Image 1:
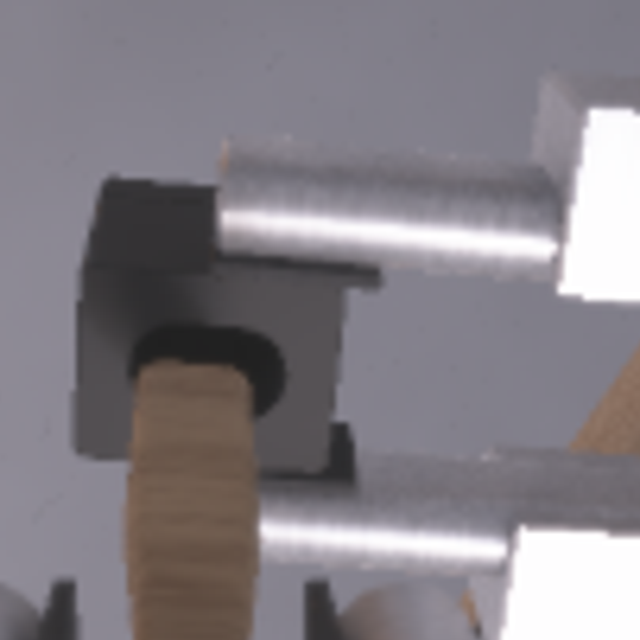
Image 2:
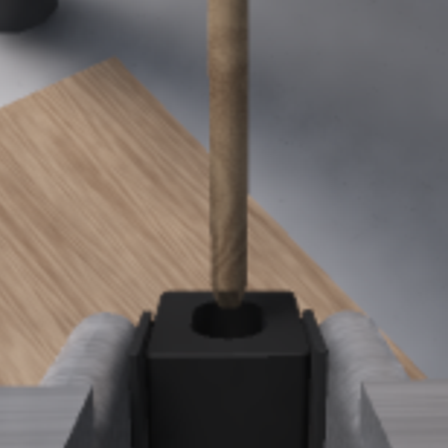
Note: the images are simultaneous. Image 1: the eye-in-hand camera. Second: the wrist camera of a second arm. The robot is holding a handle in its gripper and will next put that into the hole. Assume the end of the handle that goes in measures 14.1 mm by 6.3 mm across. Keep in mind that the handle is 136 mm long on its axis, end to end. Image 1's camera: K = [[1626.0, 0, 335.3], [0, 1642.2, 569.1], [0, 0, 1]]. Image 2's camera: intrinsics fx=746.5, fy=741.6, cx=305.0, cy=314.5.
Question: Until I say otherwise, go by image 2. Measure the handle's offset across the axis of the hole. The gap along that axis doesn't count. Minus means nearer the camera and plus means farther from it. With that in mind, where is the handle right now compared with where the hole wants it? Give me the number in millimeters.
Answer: +1.8 mm
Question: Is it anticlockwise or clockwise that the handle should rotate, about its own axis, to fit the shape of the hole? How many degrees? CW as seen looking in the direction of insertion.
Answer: 0 degrees
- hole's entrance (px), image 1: [207, 373]
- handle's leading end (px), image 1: [193, 378]
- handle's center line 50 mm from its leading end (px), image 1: [192, 539]
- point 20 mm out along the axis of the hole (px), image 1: [208, 428]
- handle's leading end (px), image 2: [228, 300]
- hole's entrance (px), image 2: [228, 318]
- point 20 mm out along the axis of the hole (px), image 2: [227, 206]
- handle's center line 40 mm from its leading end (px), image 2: [228, 65]
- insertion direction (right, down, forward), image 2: [-0.03, 0.94, 0.33]
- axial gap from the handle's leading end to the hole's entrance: 2.7 mm
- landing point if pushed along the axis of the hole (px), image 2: [229, 314]
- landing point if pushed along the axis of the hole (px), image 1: [193, 371]
